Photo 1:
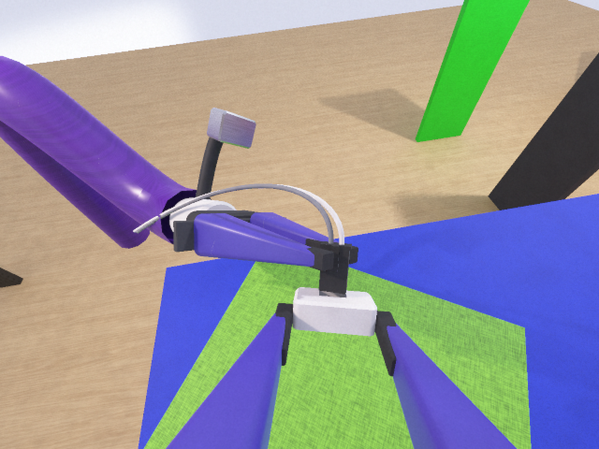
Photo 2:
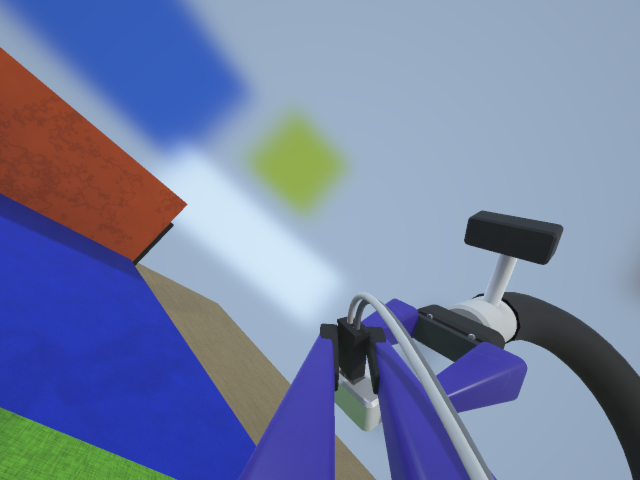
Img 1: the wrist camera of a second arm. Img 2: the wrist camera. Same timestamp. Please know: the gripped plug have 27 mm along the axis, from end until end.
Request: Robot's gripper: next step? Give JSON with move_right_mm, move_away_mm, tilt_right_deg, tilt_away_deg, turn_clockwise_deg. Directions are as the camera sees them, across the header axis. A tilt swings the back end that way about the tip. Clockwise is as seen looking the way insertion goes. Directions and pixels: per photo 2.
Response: {"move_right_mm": 0.0, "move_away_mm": 0.0, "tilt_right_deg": 0, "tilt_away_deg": 0, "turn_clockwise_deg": -11}

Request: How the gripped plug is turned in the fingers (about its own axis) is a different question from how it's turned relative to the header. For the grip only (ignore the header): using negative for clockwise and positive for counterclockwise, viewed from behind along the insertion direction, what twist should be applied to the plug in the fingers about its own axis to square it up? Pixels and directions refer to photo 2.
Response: -30.5°
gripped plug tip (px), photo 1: [332, 289]
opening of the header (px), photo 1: [332, 293]
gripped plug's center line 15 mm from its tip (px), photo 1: [334, 264]
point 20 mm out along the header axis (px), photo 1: [335, 259]
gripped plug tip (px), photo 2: [349, 369]
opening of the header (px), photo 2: [349, 372]
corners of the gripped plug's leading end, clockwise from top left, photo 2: [335, 362], [348, 358], [364, 376], [350, 381]
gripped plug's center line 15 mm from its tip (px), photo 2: [351, 345]
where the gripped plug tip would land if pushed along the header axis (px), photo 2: [349, 372]
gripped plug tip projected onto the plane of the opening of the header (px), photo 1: [332, 293]

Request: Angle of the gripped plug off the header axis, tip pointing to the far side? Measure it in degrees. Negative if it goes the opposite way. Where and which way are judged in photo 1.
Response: 0.0
